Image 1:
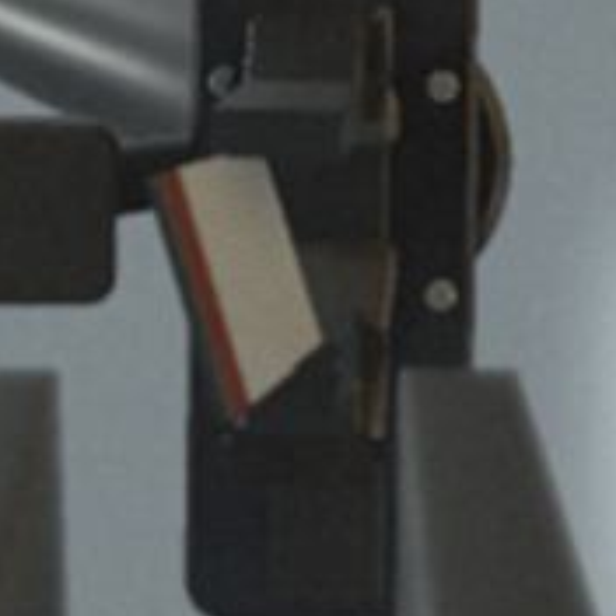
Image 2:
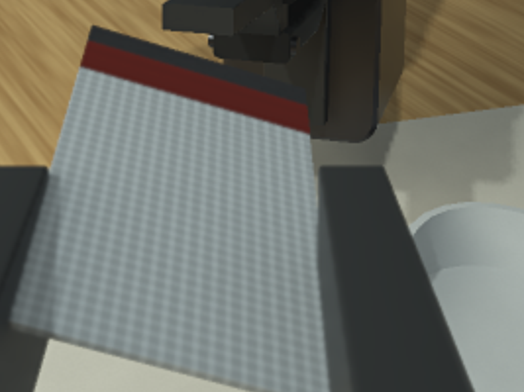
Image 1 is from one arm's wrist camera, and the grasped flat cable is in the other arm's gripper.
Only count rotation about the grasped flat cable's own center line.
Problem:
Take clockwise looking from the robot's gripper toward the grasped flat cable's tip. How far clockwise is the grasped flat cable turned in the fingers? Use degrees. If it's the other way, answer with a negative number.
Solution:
19

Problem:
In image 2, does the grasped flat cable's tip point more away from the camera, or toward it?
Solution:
away
